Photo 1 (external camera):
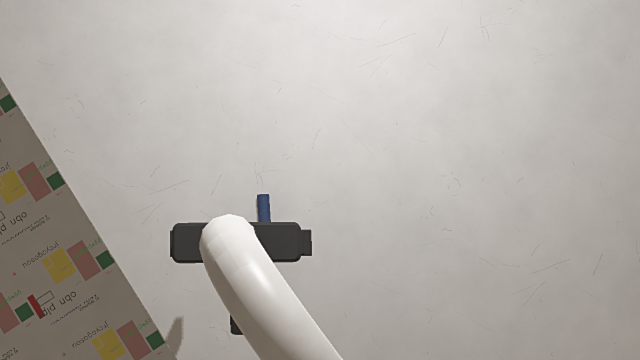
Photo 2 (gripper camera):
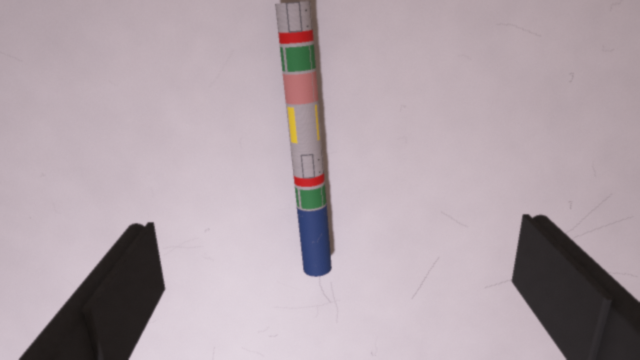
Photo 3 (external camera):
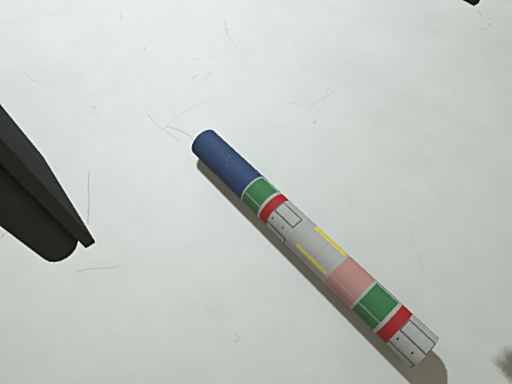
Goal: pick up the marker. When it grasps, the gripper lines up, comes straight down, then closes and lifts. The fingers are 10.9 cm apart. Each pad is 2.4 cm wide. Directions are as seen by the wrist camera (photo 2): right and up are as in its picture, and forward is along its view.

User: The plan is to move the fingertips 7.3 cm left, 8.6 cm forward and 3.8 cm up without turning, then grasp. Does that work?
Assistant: No.

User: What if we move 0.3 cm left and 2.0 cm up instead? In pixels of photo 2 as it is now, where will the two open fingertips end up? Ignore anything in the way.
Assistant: (150, 189) and (506, 182)

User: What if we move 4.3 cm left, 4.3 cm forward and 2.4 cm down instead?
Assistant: (90, 298) and (361, 292)

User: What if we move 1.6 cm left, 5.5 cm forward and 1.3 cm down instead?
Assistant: (168, 264) and (422, 258)

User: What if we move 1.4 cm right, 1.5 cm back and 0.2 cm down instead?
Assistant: (193, 272) and (591, 264)

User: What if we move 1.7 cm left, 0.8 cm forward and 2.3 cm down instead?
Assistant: (117, 322) and (454, 315)

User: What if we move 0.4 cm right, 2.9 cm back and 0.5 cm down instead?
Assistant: (134, 296) and (584, 286)
